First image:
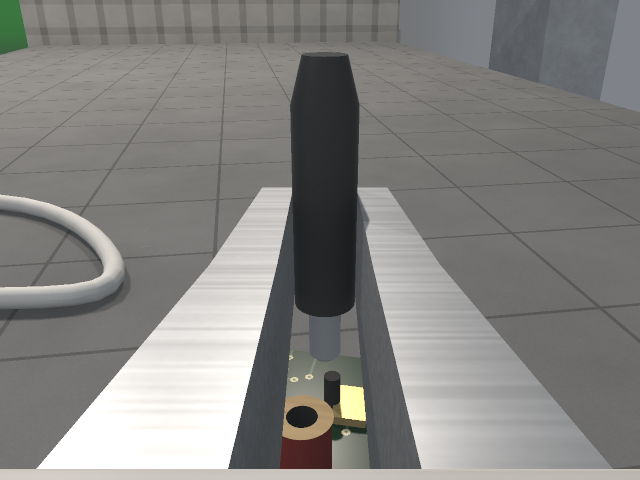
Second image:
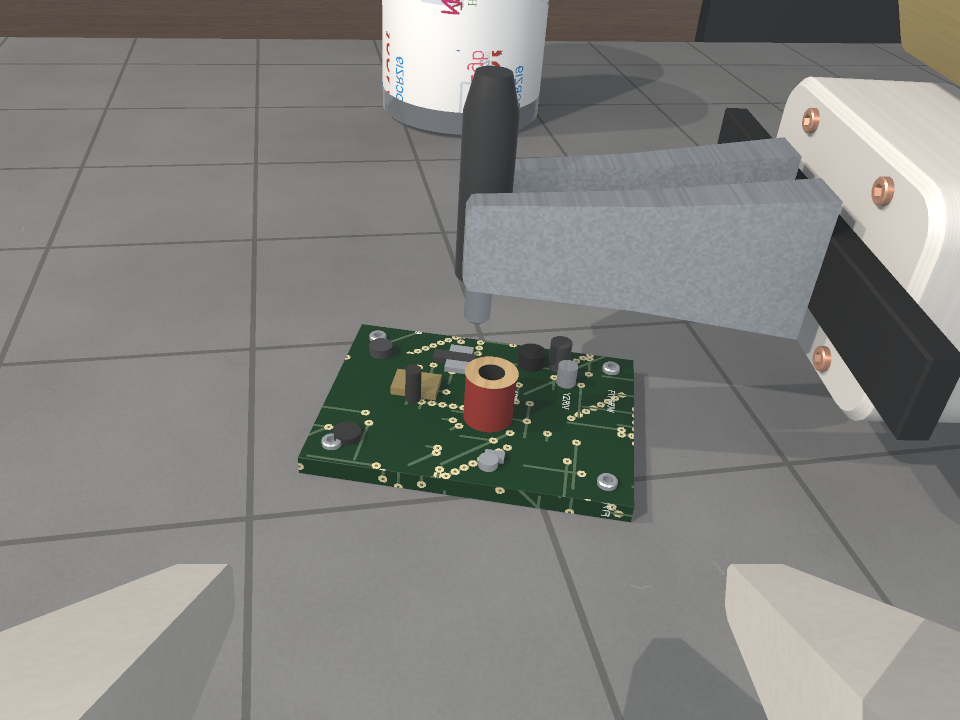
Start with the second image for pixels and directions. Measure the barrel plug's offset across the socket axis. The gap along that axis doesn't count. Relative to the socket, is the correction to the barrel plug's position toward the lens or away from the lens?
Toward the lens
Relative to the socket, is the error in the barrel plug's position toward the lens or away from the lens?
Away from the lens
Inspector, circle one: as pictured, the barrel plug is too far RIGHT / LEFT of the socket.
Left
